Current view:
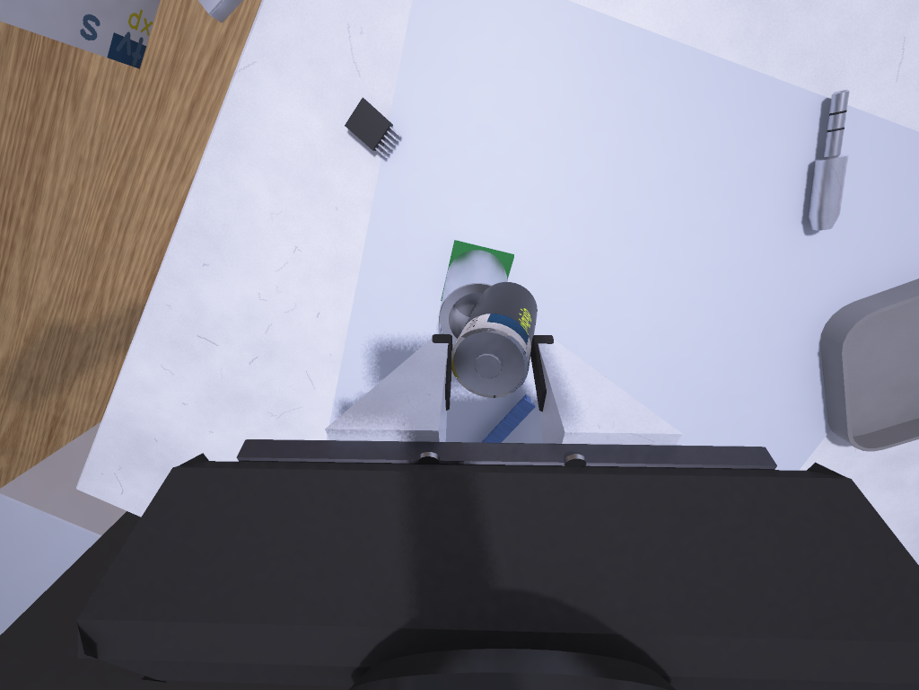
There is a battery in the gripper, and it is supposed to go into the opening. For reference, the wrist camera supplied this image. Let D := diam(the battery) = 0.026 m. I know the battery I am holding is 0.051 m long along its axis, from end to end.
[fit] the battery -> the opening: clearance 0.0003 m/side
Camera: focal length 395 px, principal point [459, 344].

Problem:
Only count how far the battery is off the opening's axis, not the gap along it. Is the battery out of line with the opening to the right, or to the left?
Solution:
right
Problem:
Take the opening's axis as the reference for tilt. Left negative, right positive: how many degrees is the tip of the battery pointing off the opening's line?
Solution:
11°
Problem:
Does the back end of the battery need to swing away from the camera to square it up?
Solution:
Yes
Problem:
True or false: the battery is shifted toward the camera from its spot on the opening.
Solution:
True
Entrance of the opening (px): [477, 320]
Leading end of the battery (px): [507, 310]
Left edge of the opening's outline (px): [449, 324]
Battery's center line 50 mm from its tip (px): [488, 364]
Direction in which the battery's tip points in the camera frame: [0.23, -0.43, 0.87]
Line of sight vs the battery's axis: 22°
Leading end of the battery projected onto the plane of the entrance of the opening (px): [506, 306]
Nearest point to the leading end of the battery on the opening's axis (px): [477, 324]
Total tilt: 12°
